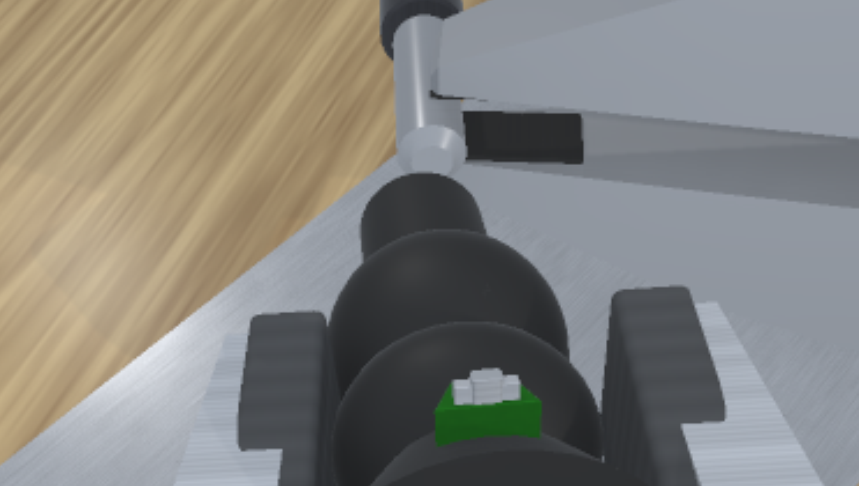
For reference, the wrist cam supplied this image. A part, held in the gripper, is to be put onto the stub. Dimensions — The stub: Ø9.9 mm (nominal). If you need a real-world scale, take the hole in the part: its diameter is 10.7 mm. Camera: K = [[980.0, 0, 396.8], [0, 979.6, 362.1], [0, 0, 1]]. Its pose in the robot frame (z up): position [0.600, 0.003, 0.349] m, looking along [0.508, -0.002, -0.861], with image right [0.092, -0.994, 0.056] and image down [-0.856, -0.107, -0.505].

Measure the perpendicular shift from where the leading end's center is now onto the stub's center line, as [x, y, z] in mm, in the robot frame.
[-1.1, -3.2, -8.3]
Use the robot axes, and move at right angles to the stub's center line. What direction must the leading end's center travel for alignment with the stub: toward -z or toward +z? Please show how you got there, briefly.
Move to the right ≈ 2.0 mm, along [0.12, -0.98, 0.12]
Move further from the camera ≈ 8.7 mm, along [-0.16, -0.14, -0.98]
z: 2.0 × 0.12 + 8.7 × -0.98 = -8.3 mm
Answer: -z
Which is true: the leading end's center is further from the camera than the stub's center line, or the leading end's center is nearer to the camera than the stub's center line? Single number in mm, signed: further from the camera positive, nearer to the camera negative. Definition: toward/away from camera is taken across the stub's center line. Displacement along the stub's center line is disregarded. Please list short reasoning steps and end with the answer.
Leading end at (420, 228), stub at (432, 163)
Gap along the axis ≈ 23.0 mm
Pushed straight on, it lands at (414, 111)
Its miss has a component of 52.5 px nearer to the camera
Scale that way ≈ 6.01 px/mm
Offset = 52.5 / 6.01 = 8.7 mm
Answer: -8.7
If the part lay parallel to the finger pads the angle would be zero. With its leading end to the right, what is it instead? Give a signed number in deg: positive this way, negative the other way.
-5
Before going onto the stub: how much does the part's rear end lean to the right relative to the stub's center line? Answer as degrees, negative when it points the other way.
4
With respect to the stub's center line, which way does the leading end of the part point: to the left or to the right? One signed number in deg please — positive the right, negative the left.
-4
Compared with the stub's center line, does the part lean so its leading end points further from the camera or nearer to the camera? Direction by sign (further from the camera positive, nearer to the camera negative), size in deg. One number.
15
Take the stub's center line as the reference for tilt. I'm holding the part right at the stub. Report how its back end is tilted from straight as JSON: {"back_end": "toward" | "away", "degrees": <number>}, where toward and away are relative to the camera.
{"back_end": "toward", "degrees": 15}
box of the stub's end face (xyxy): [411, 146, 453, 179]
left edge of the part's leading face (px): (360, 234)
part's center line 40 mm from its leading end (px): (465, 443)
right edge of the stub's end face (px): (453, 161)
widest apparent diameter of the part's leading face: 122 px
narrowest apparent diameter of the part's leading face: 109 px
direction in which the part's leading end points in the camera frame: [-0.07, -0.57, 0.82]
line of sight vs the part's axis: 27°
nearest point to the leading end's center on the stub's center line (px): (440, 279)
